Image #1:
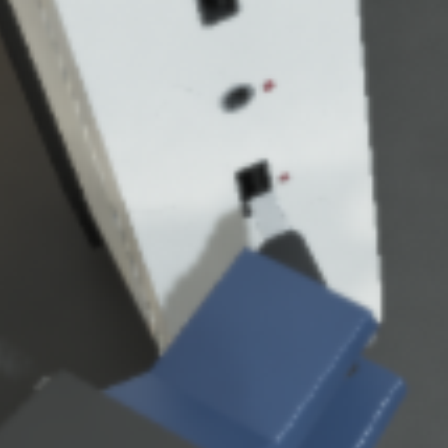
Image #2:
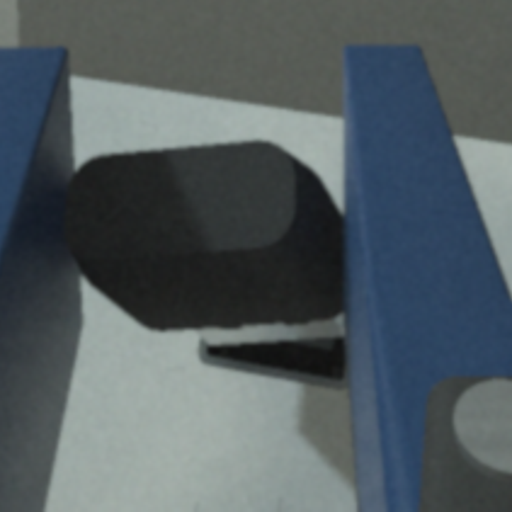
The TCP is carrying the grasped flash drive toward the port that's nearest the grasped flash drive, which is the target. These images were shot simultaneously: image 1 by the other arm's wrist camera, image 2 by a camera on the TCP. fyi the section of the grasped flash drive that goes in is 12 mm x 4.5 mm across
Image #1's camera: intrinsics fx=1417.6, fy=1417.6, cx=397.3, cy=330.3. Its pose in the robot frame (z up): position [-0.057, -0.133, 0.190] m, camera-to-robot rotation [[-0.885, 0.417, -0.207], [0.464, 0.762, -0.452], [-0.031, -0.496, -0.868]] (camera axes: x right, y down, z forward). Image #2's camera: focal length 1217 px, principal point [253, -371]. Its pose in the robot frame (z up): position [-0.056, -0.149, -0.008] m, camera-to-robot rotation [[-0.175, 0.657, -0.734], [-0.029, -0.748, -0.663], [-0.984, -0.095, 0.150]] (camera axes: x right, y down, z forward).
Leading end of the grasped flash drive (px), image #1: [272, 218]
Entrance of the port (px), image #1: [255, 189]
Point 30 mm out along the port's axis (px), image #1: [336, 327]
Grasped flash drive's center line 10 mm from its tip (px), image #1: [289, 260]
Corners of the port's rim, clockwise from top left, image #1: [237, 172], [264, 161], [272, 204], [247, 215]
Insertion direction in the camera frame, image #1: [-0.46, -0.76, 0.45]
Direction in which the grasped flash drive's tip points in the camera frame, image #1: [-0.32, -0.71, 0.63]
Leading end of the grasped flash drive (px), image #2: [277, 310]
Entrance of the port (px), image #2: [278, 339]
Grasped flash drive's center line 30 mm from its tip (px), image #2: [178, 199]
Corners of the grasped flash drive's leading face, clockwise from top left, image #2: [209, 286], [345, 276], [348, 336], [208, 345]
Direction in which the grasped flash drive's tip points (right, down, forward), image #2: [0.23, 0.65, 0.72]
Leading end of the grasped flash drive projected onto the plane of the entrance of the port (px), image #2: [278, 339]
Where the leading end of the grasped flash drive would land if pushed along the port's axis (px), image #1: [255, 189]
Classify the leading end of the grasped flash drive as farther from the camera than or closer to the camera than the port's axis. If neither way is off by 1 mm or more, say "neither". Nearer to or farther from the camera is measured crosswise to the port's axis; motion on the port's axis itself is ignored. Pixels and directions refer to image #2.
neither
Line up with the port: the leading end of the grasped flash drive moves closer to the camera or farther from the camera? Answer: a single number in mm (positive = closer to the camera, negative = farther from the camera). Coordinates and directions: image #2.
0.0
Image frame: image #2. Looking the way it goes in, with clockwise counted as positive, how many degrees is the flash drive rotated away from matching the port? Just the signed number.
-10
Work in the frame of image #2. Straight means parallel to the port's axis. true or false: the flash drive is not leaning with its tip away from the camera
false
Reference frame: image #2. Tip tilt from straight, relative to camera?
6° away from the camera.
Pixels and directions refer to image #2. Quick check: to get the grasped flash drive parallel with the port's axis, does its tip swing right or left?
Left
